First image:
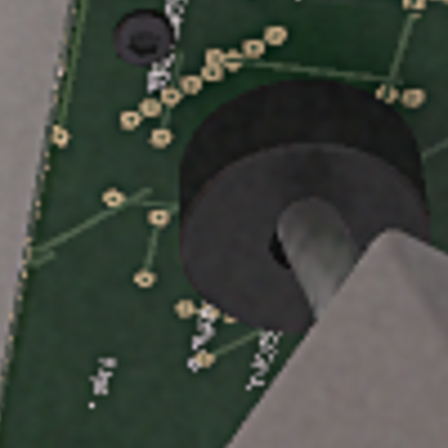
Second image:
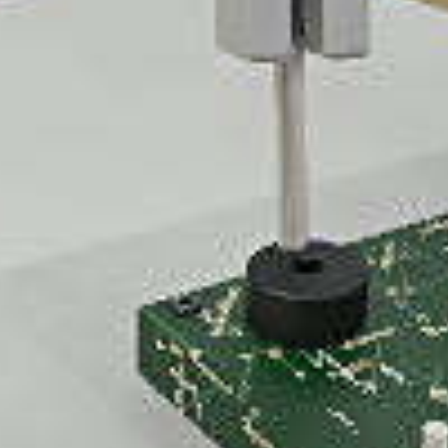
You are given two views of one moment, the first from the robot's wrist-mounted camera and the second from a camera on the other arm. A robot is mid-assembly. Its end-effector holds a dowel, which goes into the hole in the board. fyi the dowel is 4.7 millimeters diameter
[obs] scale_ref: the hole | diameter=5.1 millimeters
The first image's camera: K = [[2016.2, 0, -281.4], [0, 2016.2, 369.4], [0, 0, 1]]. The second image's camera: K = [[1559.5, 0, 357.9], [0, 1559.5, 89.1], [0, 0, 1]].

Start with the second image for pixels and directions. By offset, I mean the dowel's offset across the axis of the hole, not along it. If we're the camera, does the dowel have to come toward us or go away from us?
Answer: toward us
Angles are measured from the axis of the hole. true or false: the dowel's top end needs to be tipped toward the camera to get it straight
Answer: true
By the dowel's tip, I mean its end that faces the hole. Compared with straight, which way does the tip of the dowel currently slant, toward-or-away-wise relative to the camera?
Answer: Toward the camera
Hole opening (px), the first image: (303, 245)
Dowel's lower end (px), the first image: (308, 226)
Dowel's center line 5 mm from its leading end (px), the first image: (323, 254)
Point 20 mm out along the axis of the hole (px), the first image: (315, 421)
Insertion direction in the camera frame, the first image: [0.17, -0.67, 0.73]
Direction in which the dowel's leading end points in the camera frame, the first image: [0.05, -0.47, 0.88]
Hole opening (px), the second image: (307, 266)
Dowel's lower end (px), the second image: (292, 245)
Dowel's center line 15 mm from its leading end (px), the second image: (290, 149)
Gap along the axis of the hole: 2.2 mm
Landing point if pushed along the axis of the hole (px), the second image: (291, 257)
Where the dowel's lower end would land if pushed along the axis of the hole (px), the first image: (307, 208)
